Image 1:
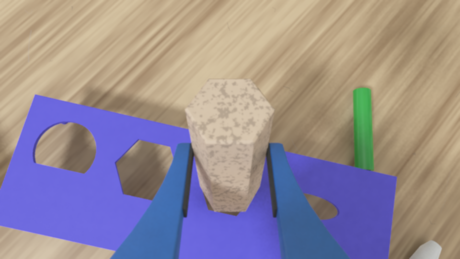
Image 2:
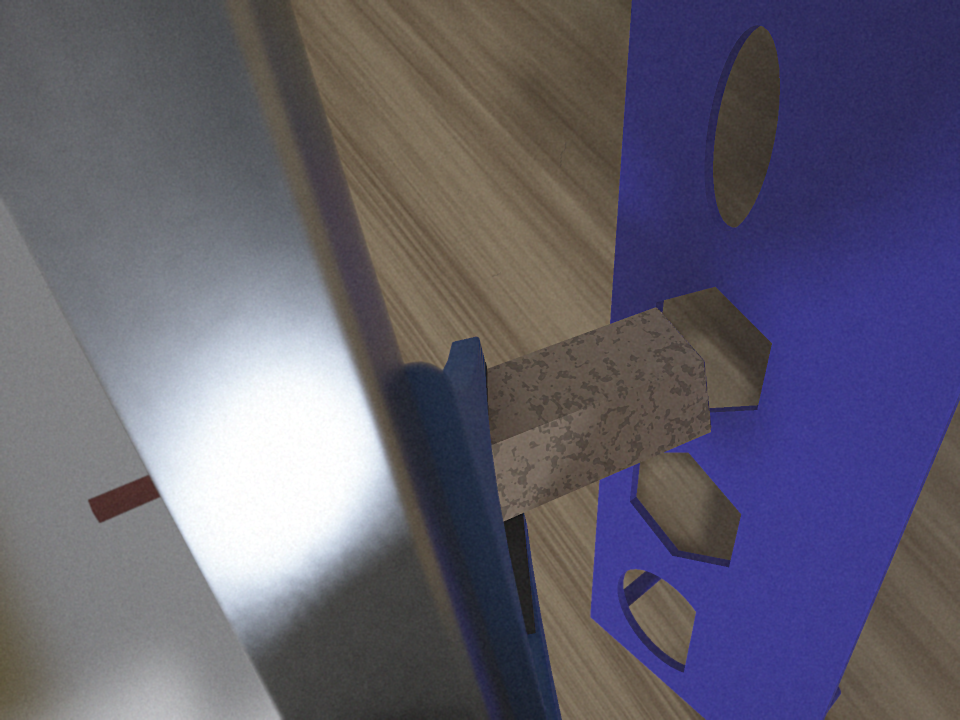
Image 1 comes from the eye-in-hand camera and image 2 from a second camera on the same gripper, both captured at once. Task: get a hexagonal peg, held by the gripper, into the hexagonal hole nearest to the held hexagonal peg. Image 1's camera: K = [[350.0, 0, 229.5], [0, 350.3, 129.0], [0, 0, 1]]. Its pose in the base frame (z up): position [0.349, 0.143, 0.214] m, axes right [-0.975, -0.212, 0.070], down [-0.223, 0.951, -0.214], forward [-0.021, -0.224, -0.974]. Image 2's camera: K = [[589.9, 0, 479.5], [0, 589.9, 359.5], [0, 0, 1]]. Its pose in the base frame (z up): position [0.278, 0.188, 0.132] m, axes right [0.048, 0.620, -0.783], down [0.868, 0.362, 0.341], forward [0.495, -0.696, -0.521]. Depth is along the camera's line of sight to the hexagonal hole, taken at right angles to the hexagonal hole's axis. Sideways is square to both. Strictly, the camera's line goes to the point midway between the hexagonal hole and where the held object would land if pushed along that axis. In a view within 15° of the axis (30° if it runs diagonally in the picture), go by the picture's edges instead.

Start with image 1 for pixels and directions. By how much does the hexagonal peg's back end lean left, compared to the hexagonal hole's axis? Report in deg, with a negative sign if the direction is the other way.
4
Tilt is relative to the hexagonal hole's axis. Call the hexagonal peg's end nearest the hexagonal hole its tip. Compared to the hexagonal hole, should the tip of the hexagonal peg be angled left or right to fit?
Left.
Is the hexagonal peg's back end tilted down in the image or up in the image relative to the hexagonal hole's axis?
up
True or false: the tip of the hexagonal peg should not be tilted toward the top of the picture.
False
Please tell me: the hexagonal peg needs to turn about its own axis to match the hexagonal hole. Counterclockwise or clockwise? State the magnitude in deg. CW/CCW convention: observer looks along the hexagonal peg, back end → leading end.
12 degrees clockwise
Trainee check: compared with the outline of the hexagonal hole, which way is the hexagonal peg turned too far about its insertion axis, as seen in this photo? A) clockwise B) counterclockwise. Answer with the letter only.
B
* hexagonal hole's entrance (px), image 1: (227, 187)
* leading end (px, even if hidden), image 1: (230, 186)
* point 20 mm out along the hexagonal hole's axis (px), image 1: (230, 185)
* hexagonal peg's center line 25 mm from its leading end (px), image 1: (230, 164)
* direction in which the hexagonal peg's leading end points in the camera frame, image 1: [0.00, 0.51, 0.86]
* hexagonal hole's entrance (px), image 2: (704, 353)
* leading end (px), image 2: (668, 374)
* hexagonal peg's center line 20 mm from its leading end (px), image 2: (578, 409)
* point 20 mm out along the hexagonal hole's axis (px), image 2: (642, 389)
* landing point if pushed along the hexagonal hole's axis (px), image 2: (704, 353)
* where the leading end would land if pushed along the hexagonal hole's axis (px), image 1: (228, 188)
